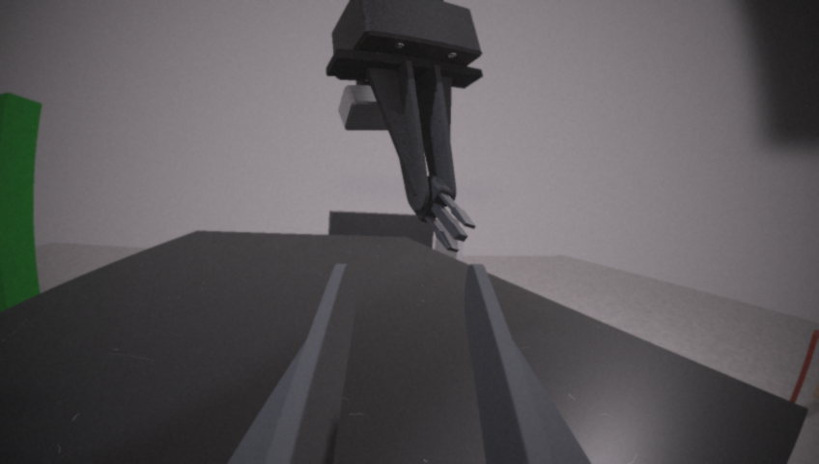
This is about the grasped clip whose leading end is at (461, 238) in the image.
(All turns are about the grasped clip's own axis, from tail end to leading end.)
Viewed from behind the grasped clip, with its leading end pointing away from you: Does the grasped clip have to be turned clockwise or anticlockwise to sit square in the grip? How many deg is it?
20° clockwise
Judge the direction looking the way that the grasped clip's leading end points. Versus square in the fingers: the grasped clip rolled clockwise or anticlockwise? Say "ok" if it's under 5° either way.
Anticlockwise
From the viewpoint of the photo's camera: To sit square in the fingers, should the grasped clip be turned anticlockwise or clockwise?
Anticlockwise
